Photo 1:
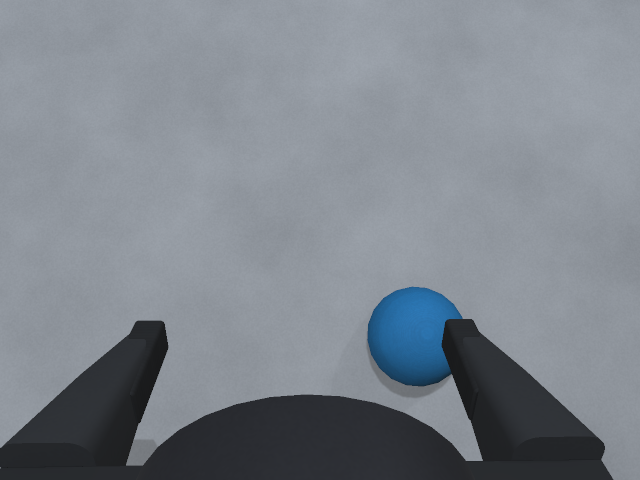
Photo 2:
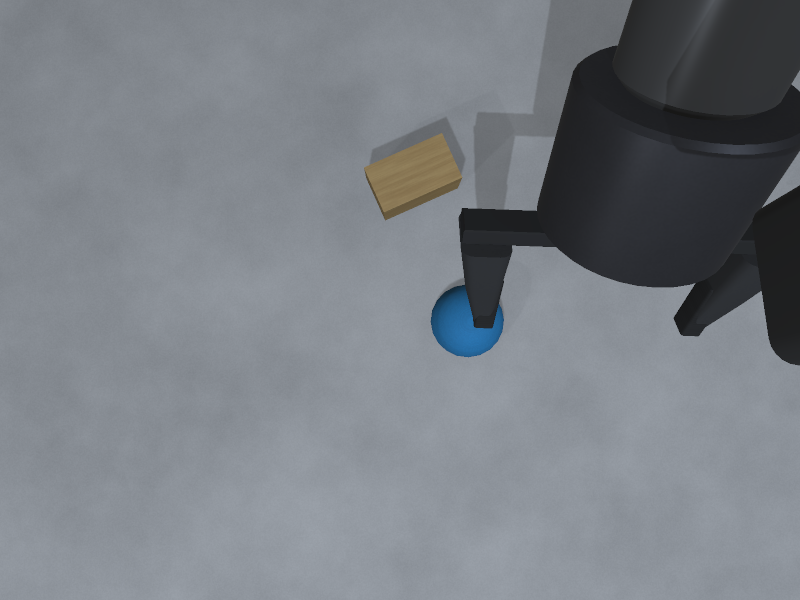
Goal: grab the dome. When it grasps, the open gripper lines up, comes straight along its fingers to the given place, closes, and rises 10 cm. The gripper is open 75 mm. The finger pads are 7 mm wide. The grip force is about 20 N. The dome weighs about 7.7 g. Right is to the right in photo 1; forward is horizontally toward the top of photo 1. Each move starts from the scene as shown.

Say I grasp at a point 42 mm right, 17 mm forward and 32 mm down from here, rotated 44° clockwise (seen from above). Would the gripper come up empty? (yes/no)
yes

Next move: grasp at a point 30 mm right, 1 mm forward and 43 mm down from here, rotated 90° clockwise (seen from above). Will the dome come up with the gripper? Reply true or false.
false

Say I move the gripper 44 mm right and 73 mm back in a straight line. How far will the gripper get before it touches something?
All the way

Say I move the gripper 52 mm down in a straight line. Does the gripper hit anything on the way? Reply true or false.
true
